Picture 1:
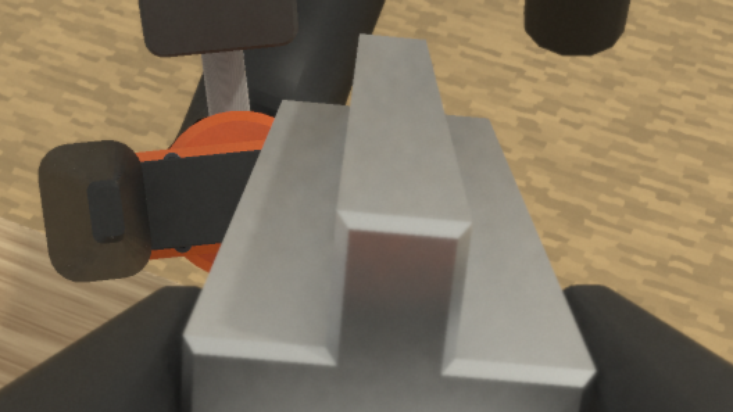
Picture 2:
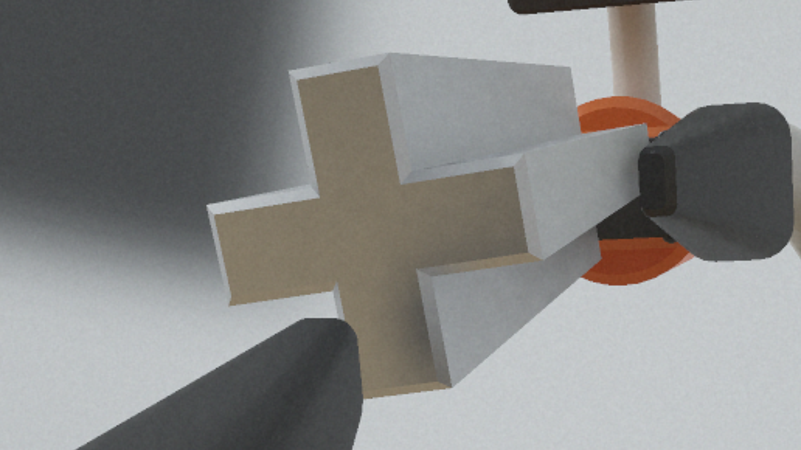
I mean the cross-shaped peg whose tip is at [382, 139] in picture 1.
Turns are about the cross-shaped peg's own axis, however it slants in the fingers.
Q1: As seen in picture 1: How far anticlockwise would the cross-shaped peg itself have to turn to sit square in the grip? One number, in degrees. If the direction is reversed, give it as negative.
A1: 5.5

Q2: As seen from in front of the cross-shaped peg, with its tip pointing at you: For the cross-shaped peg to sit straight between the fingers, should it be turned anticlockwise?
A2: No
